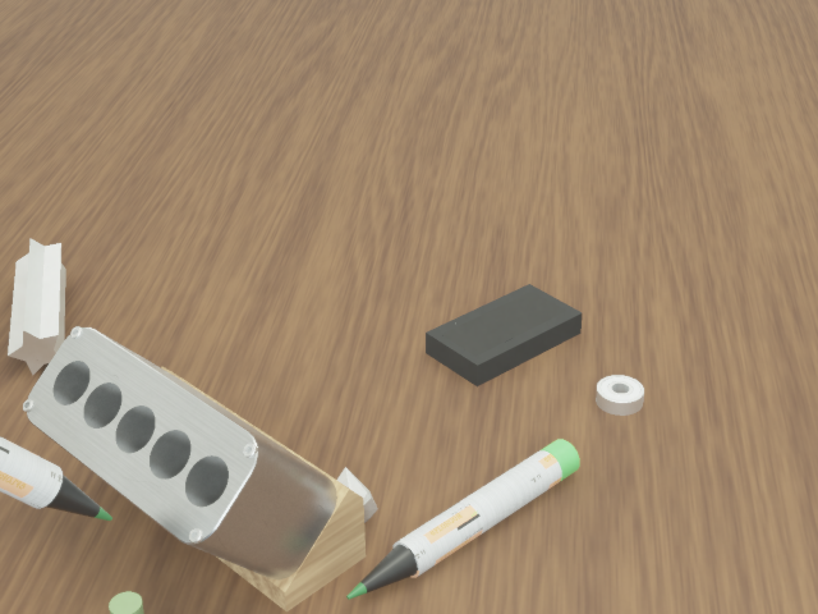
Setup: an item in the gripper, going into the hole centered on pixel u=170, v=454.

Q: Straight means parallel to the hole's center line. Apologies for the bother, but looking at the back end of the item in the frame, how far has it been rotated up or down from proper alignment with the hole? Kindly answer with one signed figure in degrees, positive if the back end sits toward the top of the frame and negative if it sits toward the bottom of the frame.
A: +3°
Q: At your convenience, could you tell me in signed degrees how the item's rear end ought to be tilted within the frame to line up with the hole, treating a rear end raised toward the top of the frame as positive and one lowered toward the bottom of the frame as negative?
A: -3°
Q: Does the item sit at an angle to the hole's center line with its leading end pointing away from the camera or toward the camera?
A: toward
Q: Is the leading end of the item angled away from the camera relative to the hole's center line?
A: no
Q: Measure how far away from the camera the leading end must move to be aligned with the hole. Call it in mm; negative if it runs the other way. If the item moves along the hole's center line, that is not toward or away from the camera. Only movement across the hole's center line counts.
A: -7.7
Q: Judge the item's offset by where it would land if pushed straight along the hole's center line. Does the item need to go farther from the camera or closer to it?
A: Closer to the camera, by 7.7 mm.
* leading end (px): (110, 518)
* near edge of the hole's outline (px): (187, 461)
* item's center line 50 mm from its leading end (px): (9, 468)
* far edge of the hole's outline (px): (152, 447)
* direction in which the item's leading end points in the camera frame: [0.58, 0.48, 0.66]
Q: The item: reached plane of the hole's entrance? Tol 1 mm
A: no
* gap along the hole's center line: 6.0 mm
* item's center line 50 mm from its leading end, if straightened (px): (19, 481)
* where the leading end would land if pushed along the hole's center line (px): (120, 523)
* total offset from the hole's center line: 32.9 mm
